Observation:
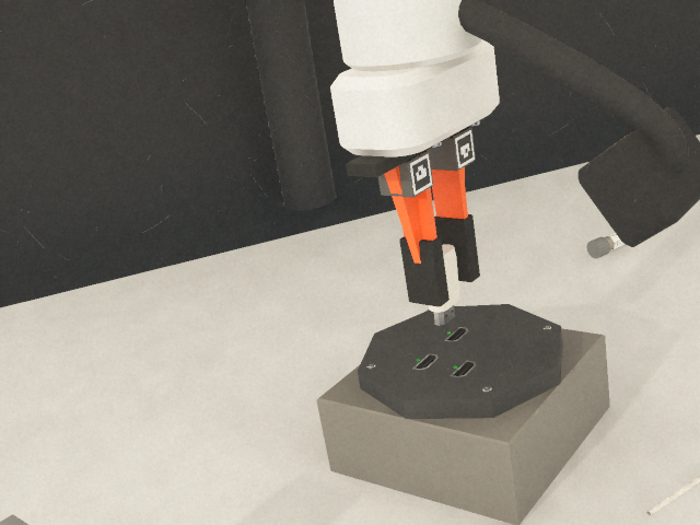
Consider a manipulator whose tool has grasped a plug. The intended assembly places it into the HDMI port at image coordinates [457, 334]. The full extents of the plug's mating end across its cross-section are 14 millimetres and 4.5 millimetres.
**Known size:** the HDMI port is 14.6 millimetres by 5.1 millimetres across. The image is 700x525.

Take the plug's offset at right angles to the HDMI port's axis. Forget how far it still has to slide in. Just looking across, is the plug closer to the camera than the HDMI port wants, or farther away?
closer
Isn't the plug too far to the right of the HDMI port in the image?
No
